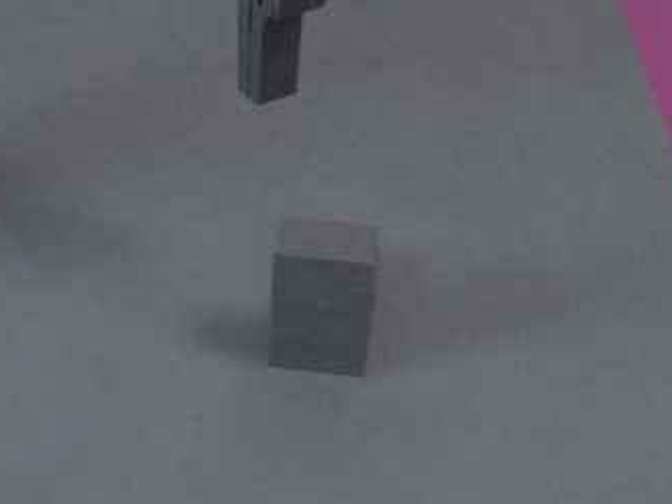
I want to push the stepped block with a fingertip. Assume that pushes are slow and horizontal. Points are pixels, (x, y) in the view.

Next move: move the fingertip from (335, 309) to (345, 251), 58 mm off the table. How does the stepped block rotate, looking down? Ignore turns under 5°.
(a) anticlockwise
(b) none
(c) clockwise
a
